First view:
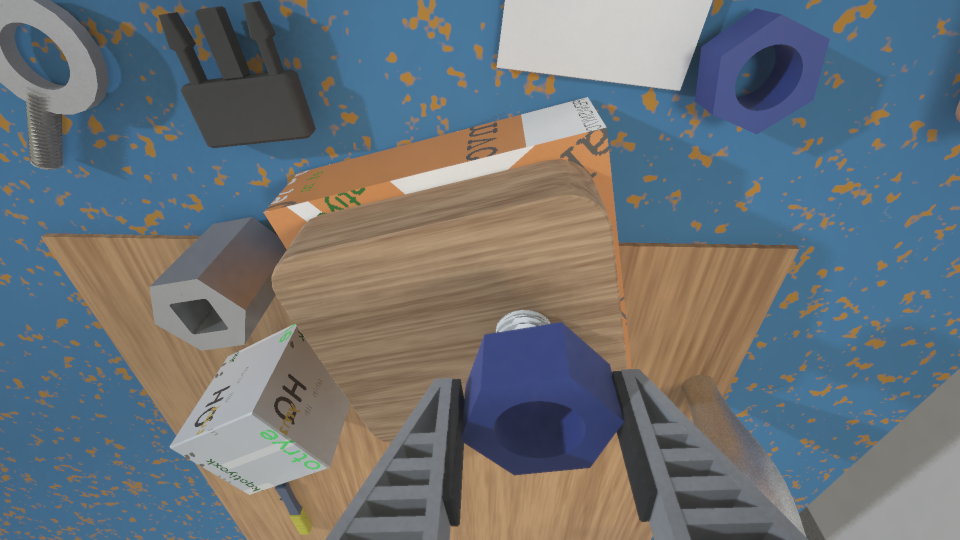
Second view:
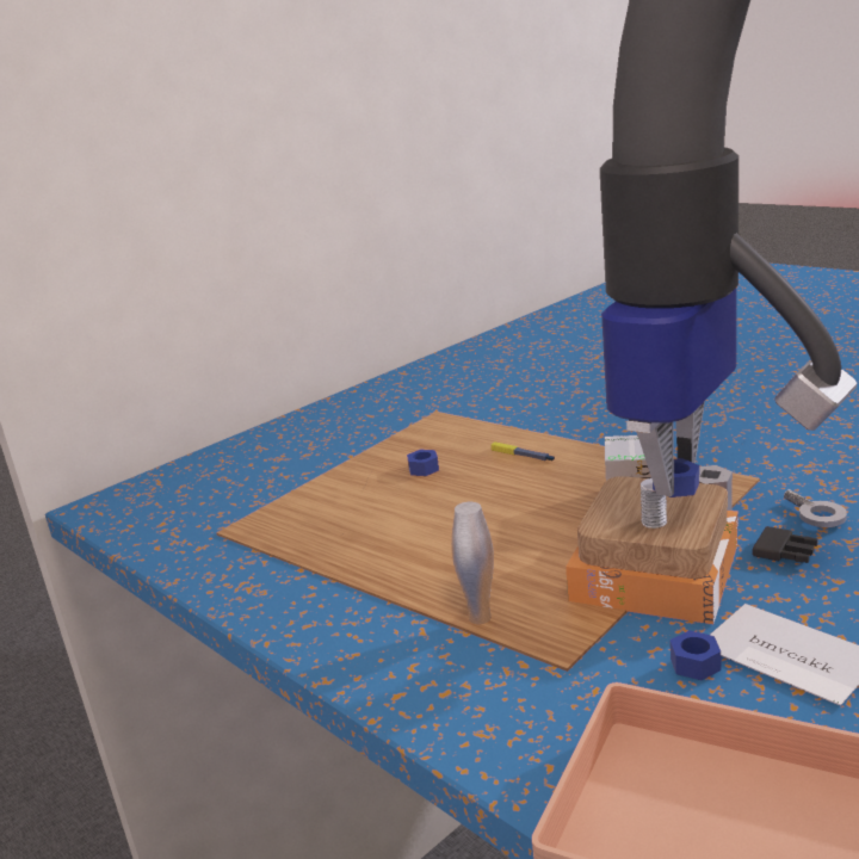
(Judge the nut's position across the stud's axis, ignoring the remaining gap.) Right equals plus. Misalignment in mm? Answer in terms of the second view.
13.7 mm

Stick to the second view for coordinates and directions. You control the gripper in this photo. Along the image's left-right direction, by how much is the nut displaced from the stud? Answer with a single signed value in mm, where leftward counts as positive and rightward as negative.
-13.7 mm

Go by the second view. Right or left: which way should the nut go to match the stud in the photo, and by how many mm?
Left, 13.7 mm

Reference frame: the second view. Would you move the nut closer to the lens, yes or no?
No

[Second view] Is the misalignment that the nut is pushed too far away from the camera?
No

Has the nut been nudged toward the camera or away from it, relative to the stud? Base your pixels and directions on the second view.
Toward it

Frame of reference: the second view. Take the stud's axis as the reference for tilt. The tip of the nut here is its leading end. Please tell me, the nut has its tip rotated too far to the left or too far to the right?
Too far to the left.
